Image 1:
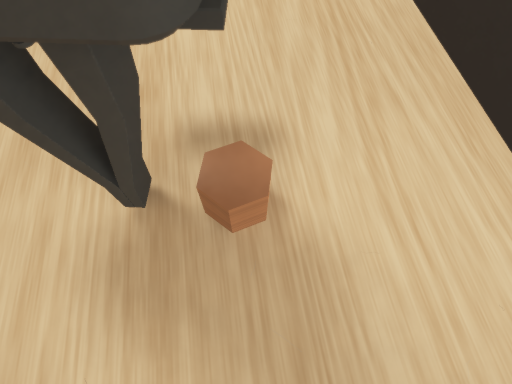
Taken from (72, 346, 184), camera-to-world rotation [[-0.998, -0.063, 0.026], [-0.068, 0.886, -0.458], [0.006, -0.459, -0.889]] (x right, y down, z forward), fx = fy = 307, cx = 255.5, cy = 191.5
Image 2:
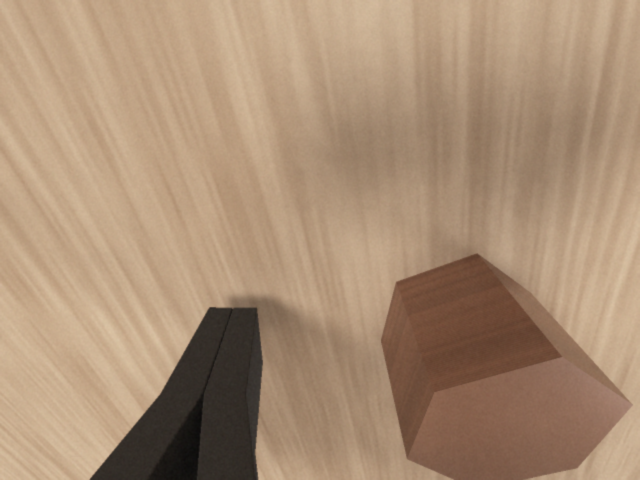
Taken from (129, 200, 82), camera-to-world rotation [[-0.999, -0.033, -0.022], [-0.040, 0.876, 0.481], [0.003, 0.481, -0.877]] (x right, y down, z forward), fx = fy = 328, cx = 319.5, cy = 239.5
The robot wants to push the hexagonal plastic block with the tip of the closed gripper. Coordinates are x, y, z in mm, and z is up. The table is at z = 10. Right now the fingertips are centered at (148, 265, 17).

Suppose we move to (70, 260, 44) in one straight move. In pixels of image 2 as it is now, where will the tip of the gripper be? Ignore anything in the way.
(610, 429)

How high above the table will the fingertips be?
34 mm

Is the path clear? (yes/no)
no

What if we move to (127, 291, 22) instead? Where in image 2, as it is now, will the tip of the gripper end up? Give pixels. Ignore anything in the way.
(311, 413)

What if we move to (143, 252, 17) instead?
(251, 299)

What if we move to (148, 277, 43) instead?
(216, 463)
